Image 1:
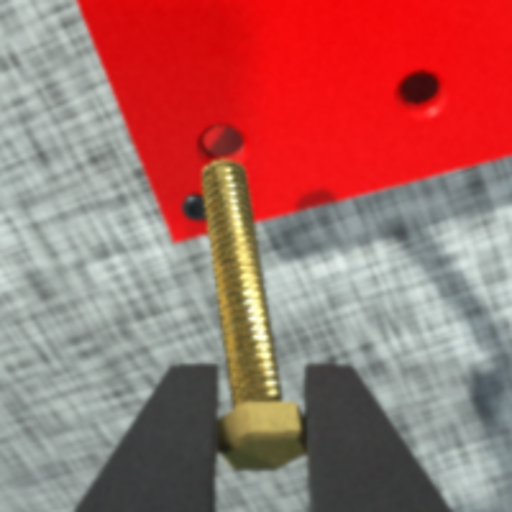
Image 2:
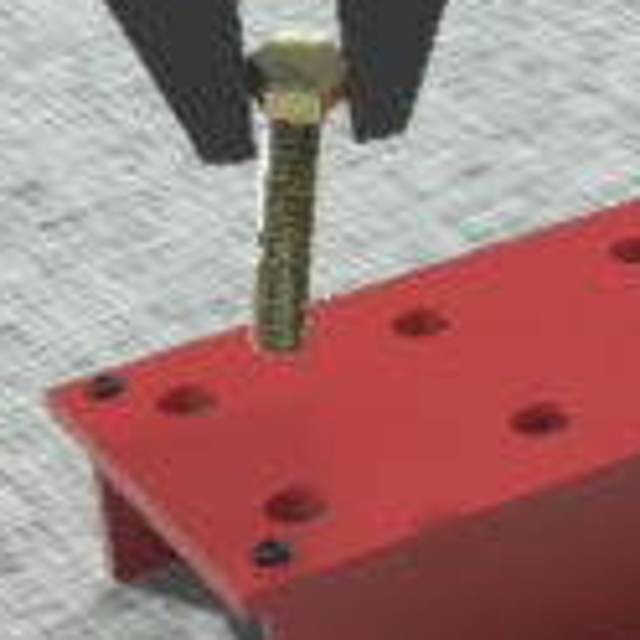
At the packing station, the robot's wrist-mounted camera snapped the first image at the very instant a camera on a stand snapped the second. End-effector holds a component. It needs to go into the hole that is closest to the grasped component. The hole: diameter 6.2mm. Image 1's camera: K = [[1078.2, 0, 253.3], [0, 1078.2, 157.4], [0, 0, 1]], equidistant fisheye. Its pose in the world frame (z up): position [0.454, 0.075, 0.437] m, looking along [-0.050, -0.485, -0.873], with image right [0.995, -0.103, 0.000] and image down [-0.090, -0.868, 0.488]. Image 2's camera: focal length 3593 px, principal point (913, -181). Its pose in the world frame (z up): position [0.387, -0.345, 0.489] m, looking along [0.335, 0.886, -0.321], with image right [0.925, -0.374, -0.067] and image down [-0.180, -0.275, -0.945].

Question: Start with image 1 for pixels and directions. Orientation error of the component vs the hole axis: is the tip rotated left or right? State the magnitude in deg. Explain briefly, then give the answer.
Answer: Tip at (223, 173)
30 mm back along its center line: (253, 377)
If it were straight, that would be at (216, 316)
The difference has a component of 41.0 px right
At about 9.21 px/mm, that's 41.0 / 9.21 = 4.5 mm
Its rear end leans asin(4.5 / 30) = 9° that way, so its tip points left
Final answer: 9° left
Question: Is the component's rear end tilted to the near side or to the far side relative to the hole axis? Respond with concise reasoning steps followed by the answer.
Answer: Tip at (223, 173)
30 mm back along its center line: (253, 377)
If it were straight, that would be at (216, 316)
The difference has a component of 72.1 px to the far side
At about 7.1 px/mm, that's 72.1 / 7.1 = 10.2 mm
Its rear end leans asin(10.2 / 30) = 20° that way, so its tip points to the near side
Final answer: far side
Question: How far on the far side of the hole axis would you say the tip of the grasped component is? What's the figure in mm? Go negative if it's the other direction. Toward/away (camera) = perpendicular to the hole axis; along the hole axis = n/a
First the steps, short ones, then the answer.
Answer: Image 1: tip at (223, 173), hole at (223, 147)
Image 2: tip at (277, 339), hole at (298, 504)
Let g be the gap along the axis, d the offset away from image 1's camera, and s the offset to the right in image 1
s ≈ 0.2 mm
In image 1 it looks 3.3 mm out along the axis: 0.48 g + 0.88 d = 3.3
In image 2 it looks 17.7 mm out along the axis: 0.88 g - 0.47 d = 17.7
Solving: g = 17.1 mm, d = -5.6 mm
Final answer: -5.6
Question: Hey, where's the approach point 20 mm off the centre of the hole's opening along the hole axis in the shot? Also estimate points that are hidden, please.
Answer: (219, 221)
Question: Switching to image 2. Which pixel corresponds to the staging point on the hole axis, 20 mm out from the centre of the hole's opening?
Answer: (275, 337)
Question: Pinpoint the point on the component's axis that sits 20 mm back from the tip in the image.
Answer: (288, 202)
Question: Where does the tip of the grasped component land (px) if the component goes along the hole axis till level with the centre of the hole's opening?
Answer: (297, 480)
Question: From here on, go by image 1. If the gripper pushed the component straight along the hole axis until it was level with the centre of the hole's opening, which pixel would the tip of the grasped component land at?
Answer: (226, 113)
